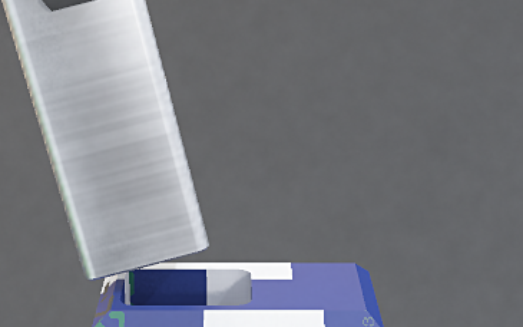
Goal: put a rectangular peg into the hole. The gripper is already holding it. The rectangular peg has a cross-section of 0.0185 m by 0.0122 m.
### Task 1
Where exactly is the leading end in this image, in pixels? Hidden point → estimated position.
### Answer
(147, 254)

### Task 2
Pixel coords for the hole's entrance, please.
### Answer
(187, 286)

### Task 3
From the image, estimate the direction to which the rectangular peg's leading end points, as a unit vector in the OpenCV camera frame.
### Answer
[0.24, 0.93, 0.30]

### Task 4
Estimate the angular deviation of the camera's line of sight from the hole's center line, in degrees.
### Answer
65.3

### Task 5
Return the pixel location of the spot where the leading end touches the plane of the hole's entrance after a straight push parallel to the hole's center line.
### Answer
(148, 276)

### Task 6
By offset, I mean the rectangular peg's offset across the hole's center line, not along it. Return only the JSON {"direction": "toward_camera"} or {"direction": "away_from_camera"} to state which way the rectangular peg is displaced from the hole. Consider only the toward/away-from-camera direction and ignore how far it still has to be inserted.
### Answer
{"direction": "away_from_camera"}

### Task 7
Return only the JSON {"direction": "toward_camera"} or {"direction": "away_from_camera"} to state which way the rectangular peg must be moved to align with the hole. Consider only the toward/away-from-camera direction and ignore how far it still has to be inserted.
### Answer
{"direction": "toward_camera"}

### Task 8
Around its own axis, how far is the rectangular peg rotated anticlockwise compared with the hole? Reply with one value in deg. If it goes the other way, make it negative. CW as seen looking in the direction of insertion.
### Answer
6.4

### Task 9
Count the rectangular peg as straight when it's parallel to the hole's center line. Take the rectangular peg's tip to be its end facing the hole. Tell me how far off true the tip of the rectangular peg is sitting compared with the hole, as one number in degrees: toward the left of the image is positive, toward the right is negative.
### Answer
-13.2°

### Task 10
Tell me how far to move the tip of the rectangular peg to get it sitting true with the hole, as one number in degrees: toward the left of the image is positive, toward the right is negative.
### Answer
13.2°

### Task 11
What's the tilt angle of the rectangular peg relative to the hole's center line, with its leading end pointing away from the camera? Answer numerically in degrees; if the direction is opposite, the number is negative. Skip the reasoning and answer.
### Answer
-5.5

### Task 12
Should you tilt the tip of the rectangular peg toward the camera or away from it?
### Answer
away
